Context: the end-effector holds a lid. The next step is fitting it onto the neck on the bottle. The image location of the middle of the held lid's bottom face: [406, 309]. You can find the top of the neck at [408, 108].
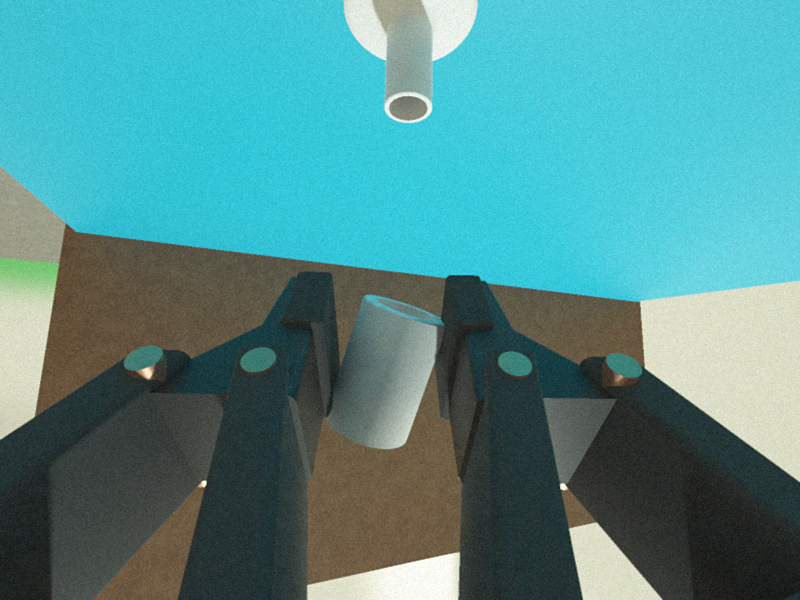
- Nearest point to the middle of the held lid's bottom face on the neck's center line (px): [403, 312]
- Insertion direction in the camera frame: [0.02, -0.99, 0.15]
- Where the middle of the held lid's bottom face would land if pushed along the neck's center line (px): [410, 94]
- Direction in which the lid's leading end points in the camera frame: [0.32, -0.94, -0.11]

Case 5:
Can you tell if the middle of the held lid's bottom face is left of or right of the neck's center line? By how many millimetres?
0.4 mm right
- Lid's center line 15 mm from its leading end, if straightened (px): [404, 385]

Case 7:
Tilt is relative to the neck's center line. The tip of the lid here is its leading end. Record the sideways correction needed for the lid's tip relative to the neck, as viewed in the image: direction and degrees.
Left, 18°

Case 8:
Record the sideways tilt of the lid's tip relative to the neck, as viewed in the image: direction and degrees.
Right, 18°

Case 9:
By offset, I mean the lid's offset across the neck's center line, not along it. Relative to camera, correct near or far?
Far

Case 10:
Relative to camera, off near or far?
Near
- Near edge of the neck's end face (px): [408, 92]
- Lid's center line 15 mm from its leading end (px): [382, 377]
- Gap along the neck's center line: 47.5 mm
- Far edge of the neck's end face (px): [407, 123]

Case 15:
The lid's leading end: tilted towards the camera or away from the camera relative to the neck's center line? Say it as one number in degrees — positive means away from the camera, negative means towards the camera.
-15

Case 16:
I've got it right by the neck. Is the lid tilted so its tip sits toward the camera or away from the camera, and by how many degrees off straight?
Tip toward the camera, 15°
